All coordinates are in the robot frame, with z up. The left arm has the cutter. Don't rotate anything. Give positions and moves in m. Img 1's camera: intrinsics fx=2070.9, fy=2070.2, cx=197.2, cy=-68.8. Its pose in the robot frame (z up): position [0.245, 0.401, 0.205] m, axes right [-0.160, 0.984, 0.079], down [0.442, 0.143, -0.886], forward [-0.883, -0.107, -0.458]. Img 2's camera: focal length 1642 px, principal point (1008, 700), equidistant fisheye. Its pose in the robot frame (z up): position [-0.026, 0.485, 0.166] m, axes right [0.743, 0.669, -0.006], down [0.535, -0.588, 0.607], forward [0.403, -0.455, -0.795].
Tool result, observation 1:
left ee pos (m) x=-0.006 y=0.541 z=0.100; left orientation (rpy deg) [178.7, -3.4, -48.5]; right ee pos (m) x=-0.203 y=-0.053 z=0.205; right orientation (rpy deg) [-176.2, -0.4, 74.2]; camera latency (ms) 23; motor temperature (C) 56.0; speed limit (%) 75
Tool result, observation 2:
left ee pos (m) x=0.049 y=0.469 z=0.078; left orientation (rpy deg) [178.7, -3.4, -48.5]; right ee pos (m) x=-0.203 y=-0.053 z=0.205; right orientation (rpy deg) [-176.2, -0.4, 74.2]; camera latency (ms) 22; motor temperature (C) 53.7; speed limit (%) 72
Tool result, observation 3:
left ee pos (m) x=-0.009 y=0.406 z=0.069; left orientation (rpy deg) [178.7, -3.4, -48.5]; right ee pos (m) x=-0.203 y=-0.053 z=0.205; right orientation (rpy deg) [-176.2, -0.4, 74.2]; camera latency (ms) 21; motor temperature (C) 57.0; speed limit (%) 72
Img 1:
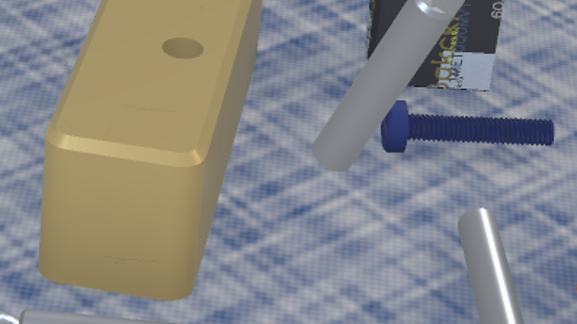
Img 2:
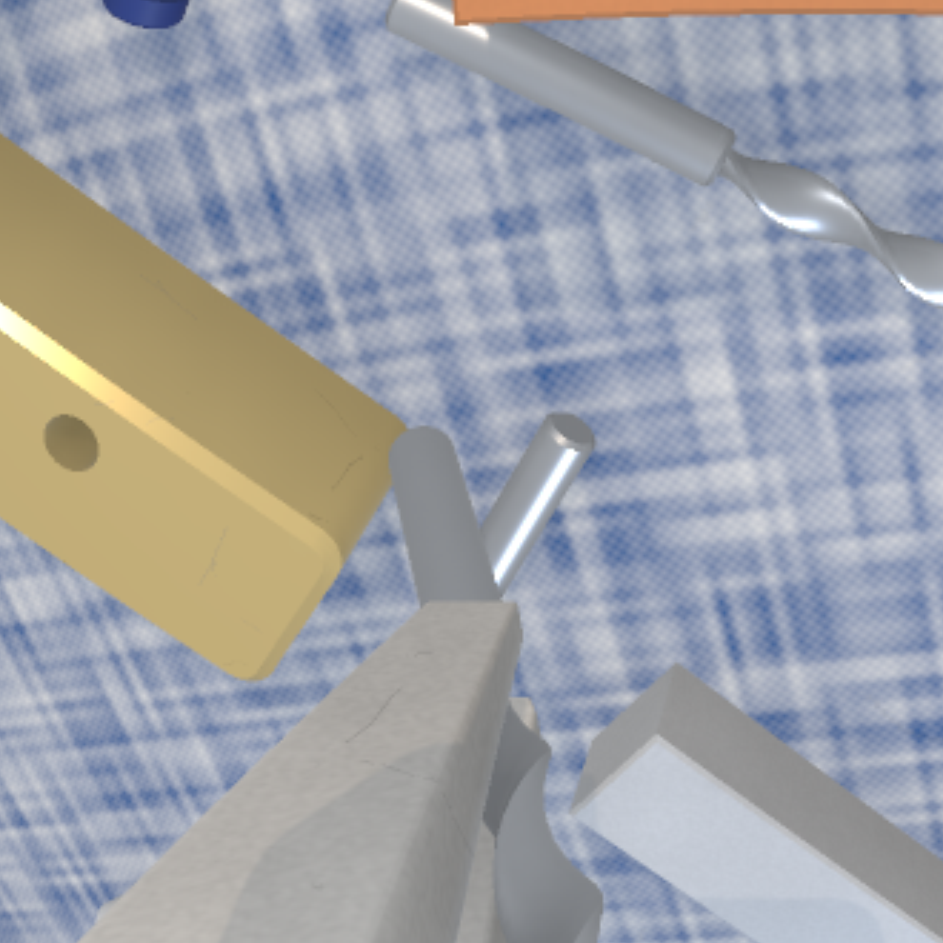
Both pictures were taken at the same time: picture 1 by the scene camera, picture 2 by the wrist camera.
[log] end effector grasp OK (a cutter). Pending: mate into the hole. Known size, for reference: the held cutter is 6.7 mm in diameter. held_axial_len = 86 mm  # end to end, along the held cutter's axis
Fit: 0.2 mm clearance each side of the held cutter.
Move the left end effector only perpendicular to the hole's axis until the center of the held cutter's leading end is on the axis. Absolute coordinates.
x=-0.042 y=0.378 z=0.069
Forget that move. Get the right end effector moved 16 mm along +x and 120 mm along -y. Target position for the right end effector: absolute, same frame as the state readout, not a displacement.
x=-0.187 y=-0.173 z=0.205
